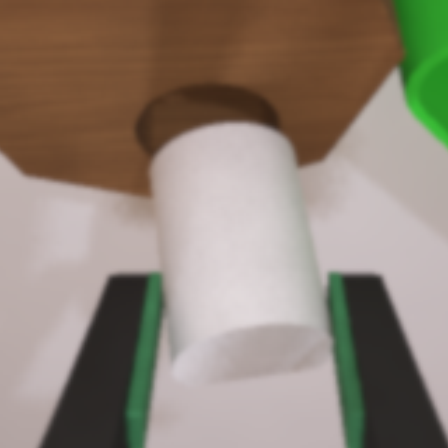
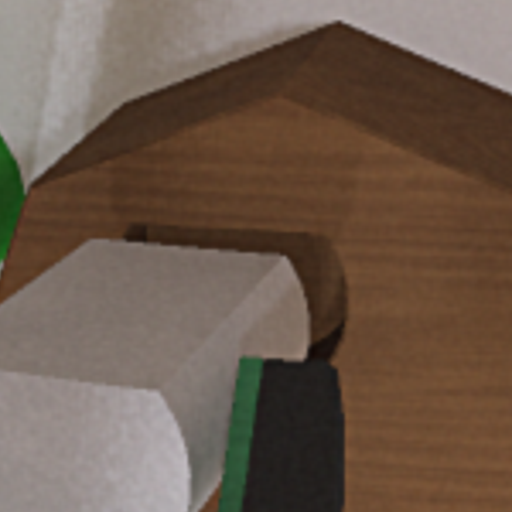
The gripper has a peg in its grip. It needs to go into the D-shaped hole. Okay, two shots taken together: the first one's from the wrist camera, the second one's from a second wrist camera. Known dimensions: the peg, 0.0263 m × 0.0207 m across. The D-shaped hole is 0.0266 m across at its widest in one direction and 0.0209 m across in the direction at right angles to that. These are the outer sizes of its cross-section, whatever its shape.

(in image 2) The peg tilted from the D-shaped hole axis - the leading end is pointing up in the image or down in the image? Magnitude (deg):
down, 2 degrees
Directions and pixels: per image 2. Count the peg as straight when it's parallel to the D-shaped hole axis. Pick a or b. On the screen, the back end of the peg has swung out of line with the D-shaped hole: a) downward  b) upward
b
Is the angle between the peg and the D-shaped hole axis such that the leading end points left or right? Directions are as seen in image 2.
right
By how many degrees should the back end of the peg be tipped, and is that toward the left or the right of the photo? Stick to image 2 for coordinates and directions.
5°, toward the right.
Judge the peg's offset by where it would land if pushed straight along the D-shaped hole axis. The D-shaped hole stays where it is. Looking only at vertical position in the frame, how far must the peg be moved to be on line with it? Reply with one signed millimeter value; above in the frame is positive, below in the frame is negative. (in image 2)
-0.7 mm
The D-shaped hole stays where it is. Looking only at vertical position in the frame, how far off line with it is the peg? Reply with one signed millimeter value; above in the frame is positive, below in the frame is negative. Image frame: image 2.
+0.7 mm
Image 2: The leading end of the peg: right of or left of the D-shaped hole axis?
left
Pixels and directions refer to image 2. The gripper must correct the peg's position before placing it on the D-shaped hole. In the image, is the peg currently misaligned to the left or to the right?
To the left
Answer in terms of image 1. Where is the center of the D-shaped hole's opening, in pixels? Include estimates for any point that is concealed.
[208, 131]
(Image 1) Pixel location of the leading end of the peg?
[222, 167]
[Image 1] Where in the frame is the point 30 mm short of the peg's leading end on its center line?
[247, 317]
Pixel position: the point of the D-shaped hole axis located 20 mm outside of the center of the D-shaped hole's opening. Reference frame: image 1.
[212, 222]
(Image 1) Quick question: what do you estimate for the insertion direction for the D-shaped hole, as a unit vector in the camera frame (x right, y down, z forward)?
[-0.06, -0.80, 0.60]
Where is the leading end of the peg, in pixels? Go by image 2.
[189, 314]
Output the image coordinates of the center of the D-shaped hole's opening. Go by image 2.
[227, 294]
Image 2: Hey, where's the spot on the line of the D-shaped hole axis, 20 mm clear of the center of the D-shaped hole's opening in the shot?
[181, 367]
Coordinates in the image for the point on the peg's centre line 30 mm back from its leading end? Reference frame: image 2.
[78, 423]
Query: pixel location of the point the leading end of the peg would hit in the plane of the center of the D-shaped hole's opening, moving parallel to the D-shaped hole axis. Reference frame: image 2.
[207, 287]
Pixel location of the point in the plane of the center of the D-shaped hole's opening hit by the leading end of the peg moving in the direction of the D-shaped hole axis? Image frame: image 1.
[220, 133]
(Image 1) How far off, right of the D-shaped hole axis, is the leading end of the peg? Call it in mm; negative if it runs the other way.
2.3
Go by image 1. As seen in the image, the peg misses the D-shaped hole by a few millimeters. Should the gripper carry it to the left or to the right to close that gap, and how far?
To the left, 2.3 mm
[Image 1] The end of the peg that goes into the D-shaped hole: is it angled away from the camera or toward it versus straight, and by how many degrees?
Toward the camera, 2°
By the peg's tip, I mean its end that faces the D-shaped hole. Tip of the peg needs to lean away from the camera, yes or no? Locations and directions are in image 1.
Yes
